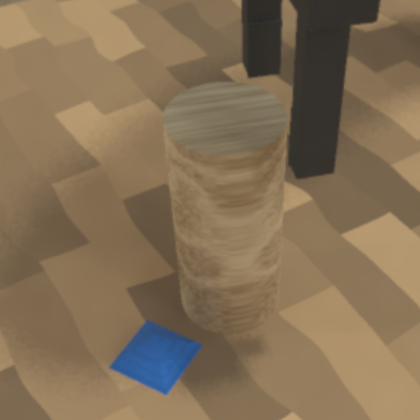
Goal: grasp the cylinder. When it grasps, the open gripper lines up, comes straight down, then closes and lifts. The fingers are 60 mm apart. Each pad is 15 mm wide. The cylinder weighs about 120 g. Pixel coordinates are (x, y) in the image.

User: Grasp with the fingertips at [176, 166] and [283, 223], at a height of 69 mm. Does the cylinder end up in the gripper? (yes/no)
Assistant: yes
